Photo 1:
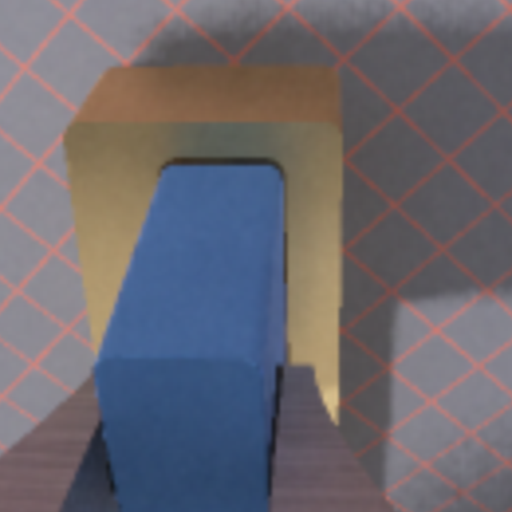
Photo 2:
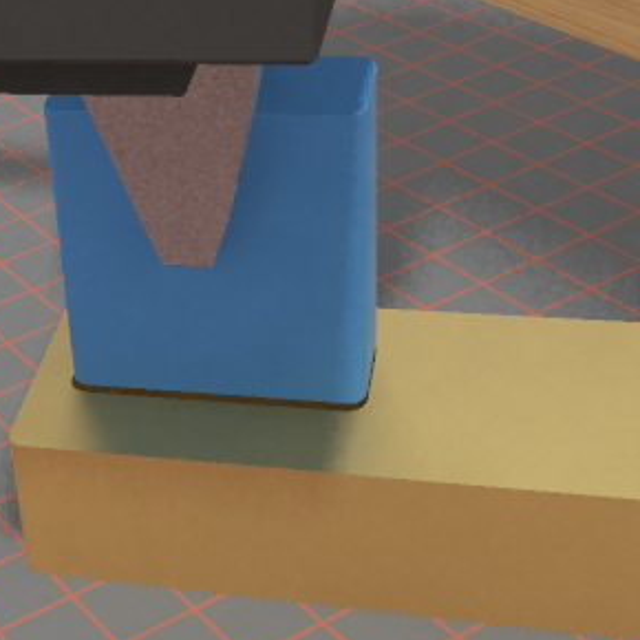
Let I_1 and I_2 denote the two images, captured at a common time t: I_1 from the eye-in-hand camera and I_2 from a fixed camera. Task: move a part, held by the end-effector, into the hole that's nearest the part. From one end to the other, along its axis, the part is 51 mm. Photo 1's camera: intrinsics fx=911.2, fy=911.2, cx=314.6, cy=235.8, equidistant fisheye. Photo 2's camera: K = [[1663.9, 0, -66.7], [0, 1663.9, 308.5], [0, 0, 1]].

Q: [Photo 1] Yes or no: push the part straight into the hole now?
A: Yes. It's lined up and straight, so guide it straight in.
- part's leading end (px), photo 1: (227, 289)
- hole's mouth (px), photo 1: (227, 284)
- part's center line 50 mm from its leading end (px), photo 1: (192, 497)
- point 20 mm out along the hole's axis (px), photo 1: (215, 353)
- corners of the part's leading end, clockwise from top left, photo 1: (159, 164), (282, 164), (286, 395), (181, 393)
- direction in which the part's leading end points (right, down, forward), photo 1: [0.01, -0.50, 0.87]
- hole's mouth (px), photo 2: (222, 364)
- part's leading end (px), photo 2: (224, 359)
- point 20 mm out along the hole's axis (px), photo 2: (217, 263)
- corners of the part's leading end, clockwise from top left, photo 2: (98, 318), (377, 334), (364, 406), (70, 384)
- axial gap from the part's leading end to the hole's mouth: 1 mm
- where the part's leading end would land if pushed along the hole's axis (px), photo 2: (224, 364)
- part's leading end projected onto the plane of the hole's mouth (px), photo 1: (227, 285)
